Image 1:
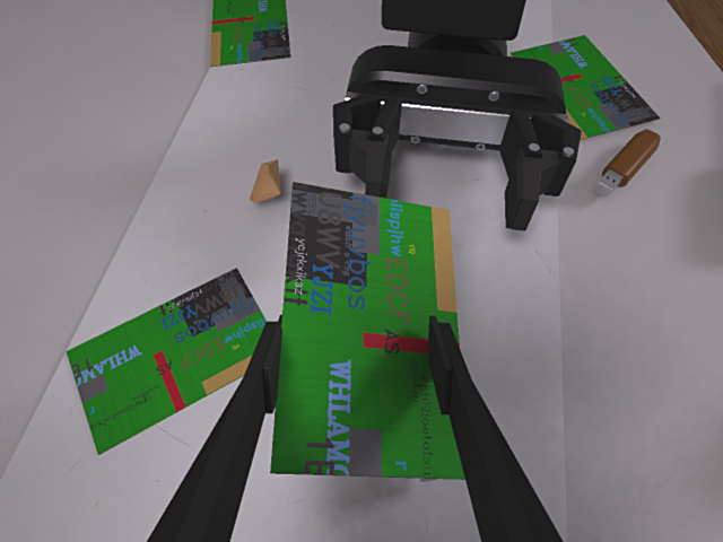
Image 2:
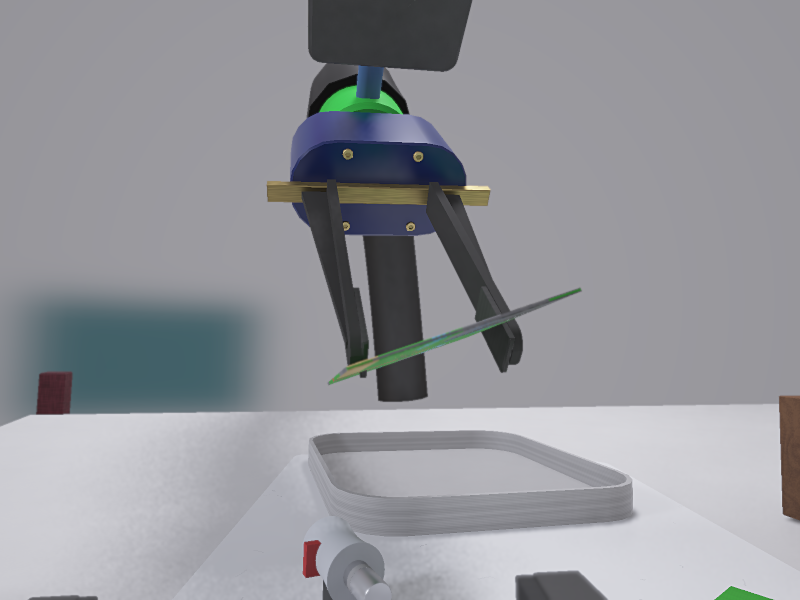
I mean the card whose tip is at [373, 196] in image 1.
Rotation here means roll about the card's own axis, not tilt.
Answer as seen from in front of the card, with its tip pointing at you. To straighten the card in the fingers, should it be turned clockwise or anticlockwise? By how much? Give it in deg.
17° clockwise
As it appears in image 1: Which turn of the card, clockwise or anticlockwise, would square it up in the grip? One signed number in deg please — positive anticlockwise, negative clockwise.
17
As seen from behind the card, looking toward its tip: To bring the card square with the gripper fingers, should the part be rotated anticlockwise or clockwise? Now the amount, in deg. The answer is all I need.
17° anticlockwise
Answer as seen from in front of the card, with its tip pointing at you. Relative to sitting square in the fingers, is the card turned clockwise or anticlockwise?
Anticlockwise
